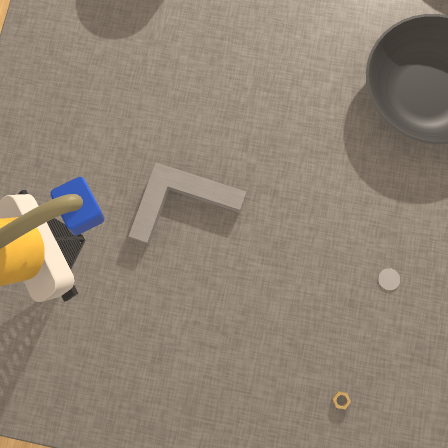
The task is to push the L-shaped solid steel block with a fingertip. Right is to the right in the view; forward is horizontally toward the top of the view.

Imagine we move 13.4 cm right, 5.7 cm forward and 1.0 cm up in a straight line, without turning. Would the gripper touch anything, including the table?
No
